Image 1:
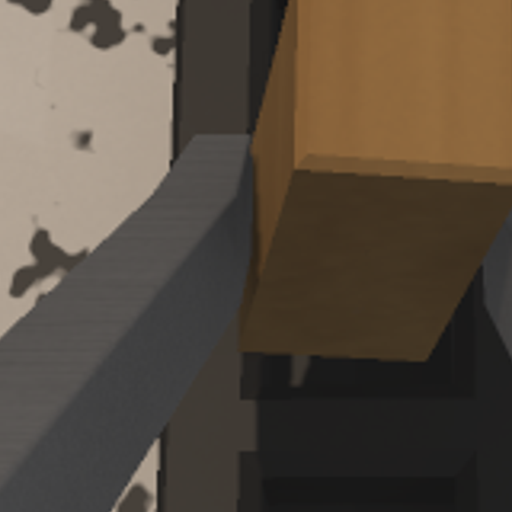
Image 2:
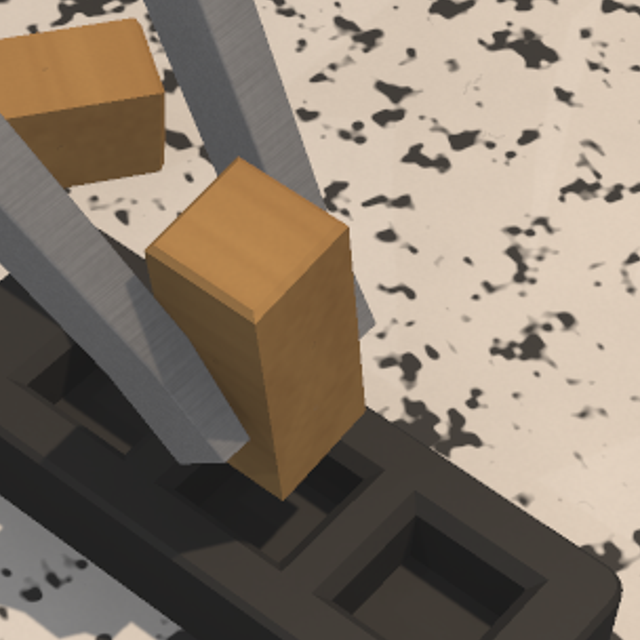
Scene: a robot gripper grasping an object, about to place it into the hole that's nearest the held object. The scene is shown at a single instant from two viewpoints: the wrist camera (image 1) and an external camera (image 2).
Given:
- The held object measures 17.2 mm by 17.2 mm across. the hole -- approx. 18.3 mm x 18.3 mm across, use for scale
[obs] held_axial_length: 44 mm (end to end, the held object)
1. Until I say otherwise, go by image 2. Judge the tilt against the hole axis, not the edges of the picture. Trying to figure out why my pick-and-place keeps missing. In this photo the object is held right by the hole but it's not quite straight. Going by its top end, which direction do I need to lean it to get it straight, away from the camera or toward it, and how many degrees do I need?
Away from the camera, 7°
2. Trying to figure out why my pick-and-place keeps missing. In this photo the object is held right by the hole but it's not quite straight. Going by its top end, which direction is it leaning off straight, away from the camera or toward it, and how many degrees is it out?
Toward the camera, 7°
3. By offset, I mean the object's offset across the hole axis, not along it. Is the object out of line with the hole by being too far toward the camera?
No
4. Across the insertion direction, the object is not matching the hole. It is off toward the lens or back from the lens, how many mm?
Back from the lens, 3 mm.
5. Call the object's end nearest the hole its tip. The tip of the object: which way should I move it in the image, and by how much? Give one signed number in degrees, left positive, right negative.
7°
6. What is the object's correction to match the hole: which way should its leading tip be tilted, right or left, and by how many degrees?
Left, 7 degrees
